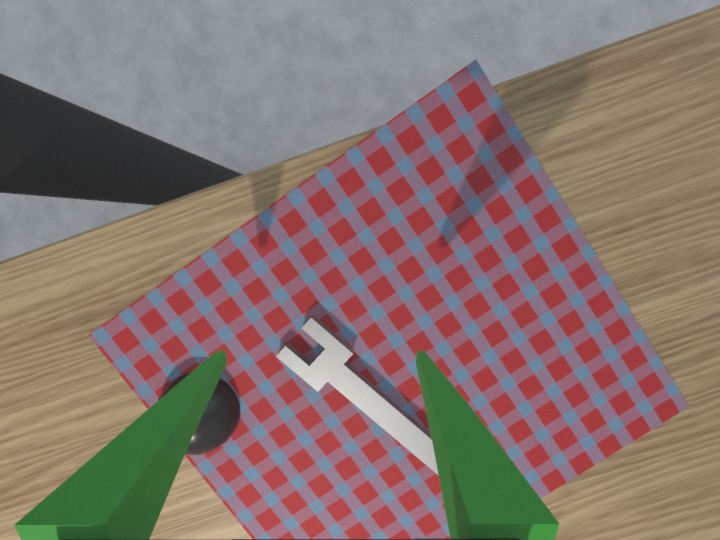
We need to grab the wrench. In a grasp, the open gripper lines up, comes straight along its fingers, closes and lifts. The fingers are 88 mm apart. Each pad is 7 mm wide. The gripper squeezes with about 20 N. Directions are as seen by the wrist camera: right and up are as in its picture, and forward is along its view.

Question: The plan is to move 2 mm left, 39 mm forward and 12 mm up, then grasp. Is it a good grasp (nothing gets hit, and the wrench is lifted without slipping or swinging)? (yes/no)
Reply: no
